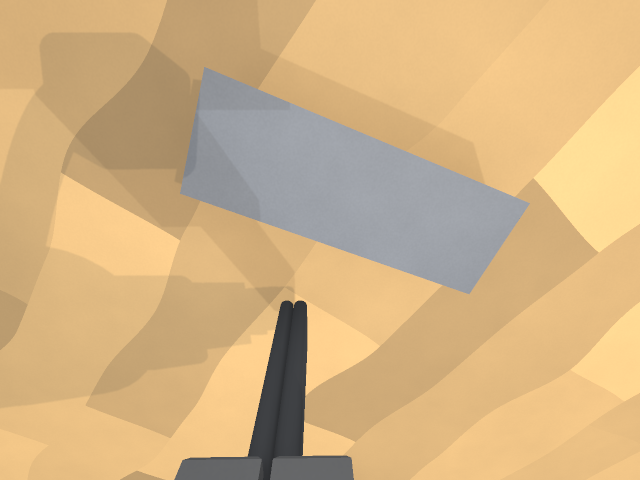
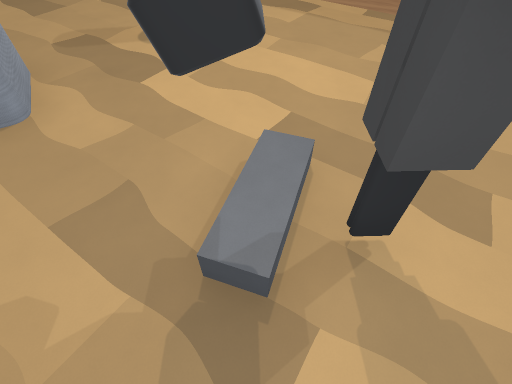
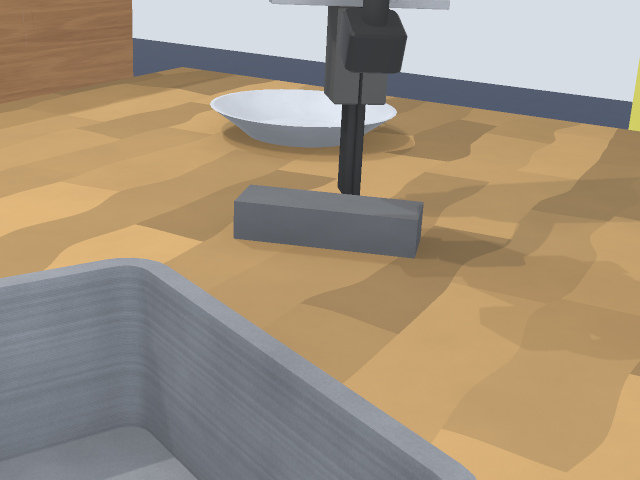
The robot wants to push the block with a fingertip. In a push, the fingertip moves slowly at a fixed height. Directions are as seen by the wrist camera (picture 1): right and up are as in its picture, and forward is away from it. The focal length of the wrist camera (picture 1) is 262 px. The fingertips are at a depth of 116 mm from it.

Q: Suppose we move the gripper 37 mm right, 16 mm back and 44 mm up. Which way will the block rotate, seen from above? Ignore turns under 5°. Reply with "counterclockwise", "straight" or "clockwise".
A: counterclockwise

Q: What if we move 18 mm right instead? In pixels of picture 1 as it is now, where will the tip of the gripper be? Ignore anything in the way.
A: [334, 321]

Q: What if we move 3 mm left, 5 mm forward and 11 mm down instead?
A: [289, 341]

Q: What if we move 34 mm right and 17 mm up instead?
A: [372, 282]

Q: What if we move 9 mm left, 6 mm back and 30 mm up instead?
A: [272, 254]
